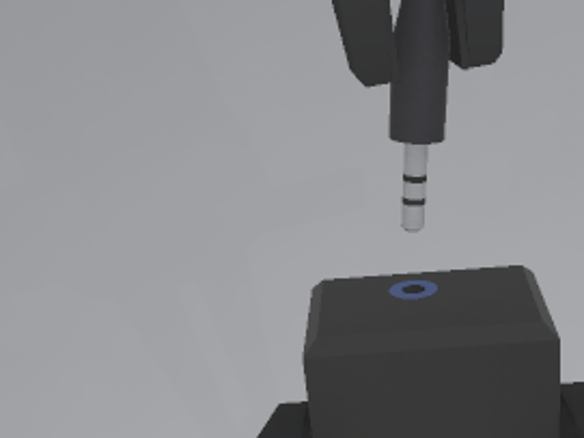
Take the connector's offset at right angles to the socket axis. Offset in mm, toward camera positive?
2.1 mm

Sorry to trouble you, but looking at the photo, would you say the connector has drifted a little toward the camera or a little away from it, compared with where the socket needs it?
toward

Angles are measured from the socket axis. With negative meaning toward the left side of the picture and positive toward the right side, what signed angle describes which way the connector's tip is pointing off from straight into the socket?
-6°
